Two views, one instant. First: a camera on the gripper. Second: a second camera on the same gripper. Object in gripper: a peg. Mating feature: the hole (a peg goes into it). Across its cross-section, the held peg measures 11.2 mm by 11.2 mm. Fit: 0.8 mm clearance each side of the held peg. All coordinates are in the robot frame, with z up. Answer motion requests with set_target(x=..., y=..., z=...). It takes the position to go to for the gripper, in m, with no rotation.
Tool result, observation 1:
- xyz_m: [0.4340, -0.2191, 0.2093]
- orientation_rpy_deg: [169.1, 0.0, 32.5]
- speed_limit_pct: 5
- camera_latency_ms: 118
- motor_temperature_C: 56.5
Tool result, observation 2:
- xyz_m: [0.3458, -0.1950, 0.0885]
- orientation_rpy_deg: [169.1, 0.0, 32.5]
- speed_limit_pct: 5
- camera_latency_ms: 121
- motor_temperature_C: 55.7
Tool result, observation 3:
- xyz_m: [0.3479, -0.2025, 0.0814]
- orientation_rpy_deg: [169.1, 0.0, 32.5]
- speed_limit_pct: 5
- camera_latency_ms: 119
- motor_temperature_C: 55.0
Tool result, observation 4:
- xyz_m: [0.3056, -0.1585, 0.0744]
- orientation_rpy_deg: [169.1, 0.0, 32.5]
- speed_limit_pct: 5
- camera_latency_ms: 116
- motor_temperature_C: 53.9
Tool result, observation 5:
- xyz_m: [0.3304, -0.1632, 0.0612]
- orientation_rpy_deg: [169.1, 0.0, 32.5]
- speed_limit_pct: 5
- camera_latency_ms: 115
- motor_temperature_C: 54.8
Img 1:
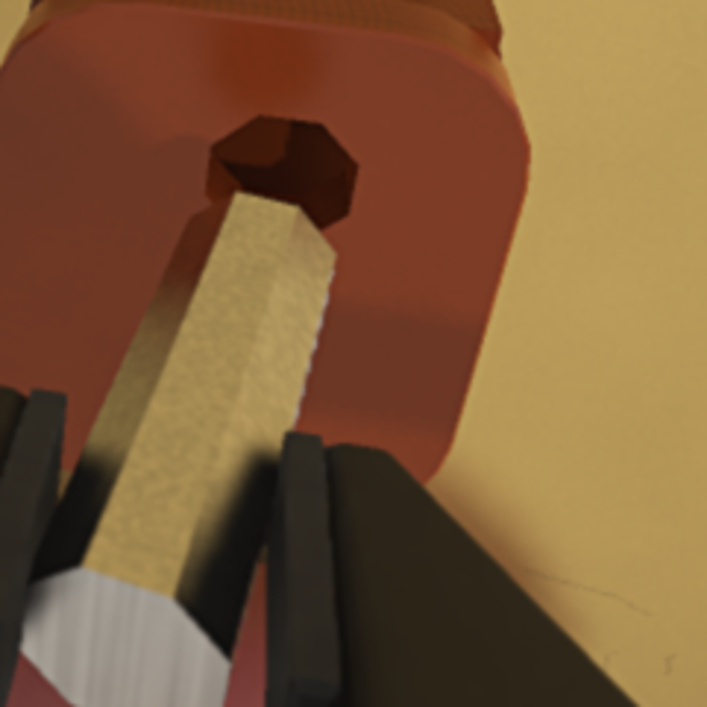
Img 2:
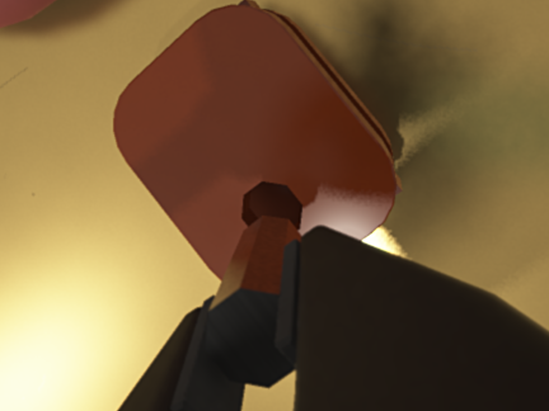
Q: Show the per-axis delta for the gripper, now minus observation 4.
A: [0.0248, -0.0047, -0.0132]

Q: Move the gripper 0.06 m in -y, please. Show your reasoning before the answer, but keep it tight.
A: Now at [0.3304, -0.1632, 0.0612]
Move by [0.0000, -0.0600, 0.0000]
x: 0.3304 + 0.0000 = 0.3304
y: -0.1632 - 0.0600 = -0.2232
z: 0.0612 + 0.0000 = 0.0612
So: set_target(x=0.3304, y=-0.2232, z=0.0612)
